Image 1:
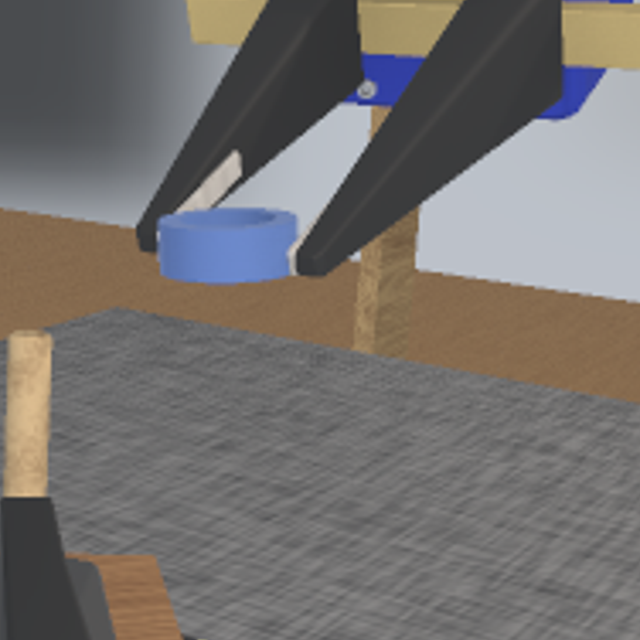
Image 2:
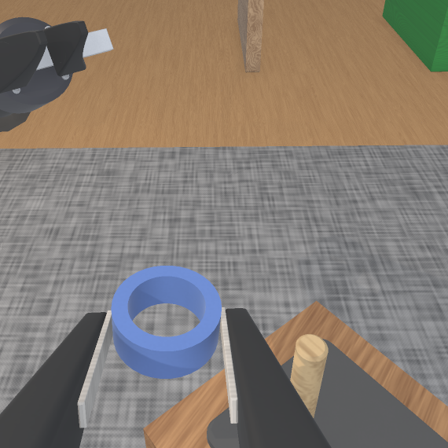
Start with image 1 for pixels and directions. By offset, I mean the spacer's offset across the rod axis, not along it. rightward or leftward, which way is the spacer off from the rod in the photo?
rightward
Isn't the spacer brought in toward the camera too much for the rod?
Yes
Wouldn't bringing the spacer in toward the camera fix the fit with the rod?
No
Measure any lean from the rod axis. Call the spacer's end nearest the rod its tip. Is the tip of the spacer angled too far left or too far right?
Too far right
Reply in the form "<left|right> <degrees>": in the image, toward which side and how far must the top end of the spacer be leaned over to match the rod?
right 5
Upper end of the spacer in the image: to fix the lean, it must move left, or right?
right
